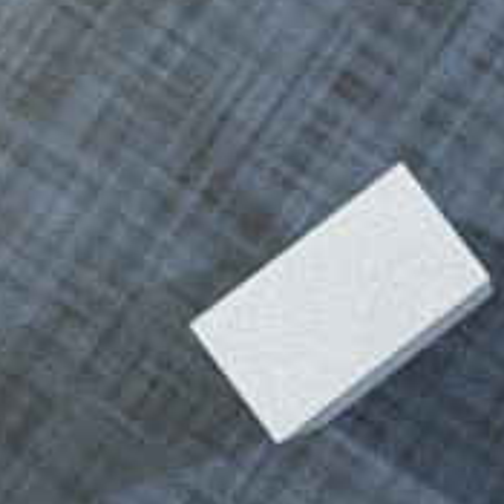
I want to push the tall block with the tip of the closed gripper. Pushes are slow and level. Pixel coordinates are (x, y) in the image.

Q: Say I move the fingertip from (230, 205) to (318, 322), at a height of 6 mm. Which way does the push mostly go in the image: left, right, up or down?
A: down

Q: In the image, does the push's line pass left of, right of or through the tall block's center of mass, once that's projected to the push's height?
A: Left of it

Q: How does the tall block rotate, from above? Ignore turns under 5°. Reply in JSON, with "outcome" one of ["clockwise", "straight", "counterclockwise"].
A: {"outcome": "counterclockwise"}
